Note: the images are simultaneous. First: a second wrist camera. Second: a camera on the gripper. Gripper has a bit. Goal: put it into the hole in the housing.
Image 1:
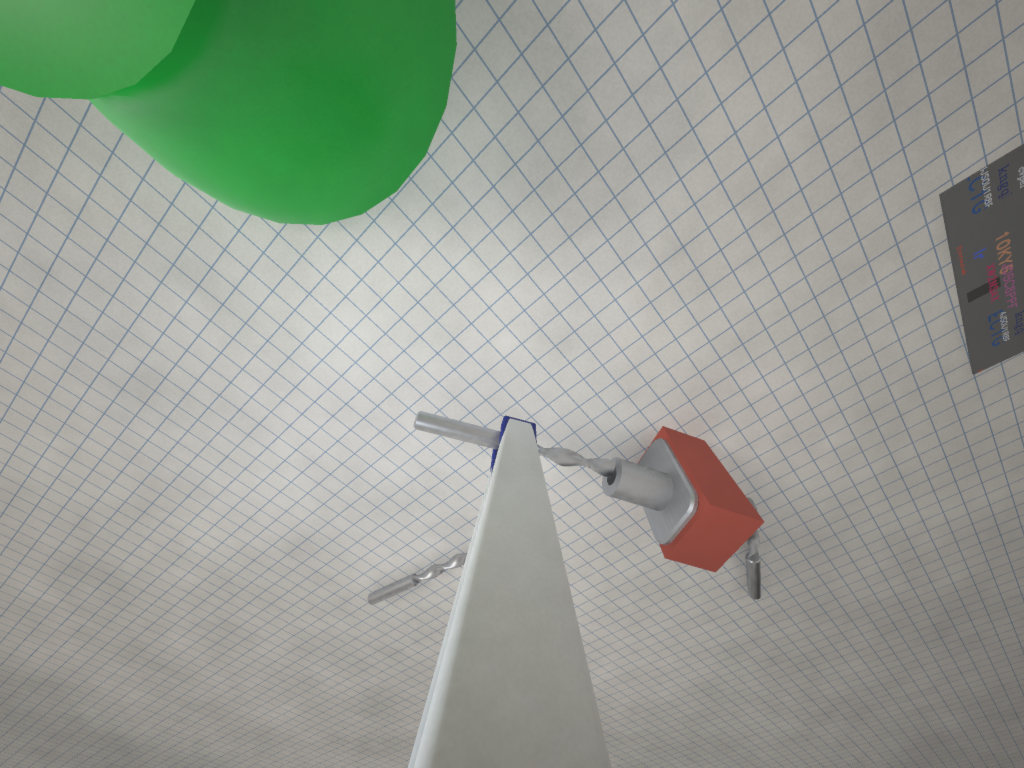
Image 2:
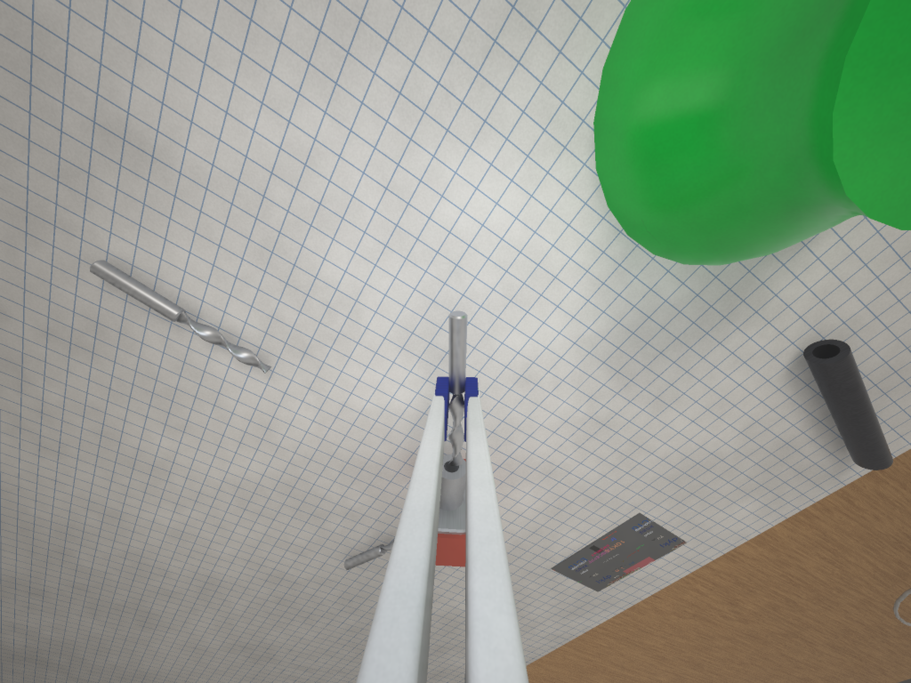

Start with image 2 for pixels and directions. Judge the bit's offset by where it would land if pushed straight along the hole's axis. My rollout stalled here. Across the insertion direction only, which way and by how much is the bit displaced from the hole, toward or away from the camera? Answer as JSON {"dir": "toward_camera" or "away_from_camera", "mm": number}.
{"dir": "away_from_camera", "mm": 1.8}
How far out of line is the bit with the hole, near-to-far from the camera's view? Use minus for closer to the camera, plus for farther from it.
+1.8 mm
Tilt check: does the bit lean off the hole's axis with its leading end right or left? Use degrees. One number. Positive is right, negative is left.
4
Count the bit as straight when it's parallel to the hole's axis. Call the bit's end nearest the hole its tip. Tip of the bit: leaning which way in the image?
Right
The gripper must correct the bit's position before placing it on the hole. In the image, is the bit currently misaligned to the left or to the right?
To the right
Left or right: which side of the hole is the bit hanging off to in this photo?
right
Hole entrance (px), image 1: (611, 476)
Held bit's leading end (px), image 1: (612, 469)
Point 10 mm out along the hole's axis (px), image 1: (589, 469)
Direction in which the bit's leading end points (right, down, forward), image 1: [0.96, 0.26, 0.14]
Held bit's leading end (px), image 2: (455, 463)
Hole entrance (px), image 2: (451, 466)
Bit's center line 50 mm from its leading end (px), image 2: (457, 379)
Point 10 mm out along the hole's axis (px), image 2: (452, 451)
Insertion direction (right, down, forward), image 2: [-0.09, 0.88, 0.47]
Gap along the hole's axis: 0.4 mm
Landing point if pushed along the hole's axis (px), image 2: (455, 464)
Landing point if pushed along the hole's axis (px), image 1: (613, 469)
